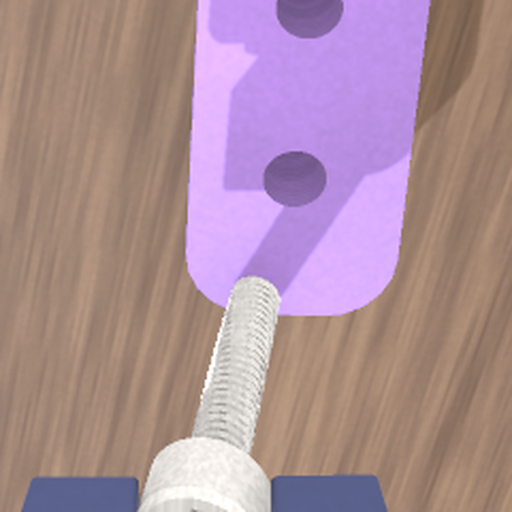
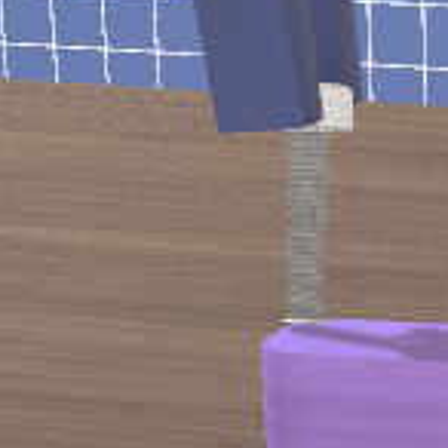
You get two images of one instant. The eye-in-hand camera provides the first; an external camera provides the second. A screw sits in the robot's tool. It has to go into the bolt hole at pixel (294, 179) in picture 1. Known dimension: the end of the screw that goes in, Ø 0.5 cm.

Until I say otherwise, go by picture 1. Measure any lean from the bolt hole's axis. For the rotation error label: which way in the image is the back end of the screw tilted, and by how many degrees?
Left, 12°
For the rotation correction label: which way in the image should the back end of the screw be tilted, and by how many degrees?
Right, 12°
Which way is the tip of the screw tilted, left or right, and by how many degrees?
Right, 12 degrees
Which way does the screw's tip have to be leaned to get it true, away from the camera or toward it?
Toward
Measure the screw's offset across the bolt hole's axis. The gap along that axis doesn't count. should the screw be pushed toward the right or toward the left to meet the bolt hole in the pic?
toward the right
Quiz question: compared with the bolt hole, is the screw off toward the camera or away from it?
Away from it
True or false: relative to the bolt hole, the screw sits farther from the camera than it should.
True
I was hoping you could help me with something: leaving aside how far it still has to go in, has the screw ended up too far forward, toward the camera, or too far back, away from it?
back
